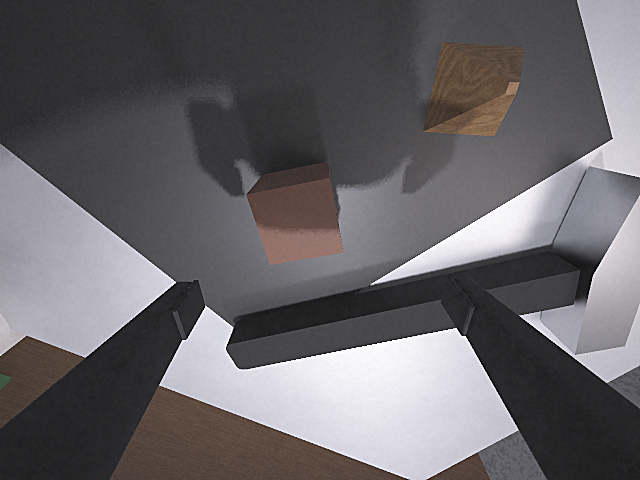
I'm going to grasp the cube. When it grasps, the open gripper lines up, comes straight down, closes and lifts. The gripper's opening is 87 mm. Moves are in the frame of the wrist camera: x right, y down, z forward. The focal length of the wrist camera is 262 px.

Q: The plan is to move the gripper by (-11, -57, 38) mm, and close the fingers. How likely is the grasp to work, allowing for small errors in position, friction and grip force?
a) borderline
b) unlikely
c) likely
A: a
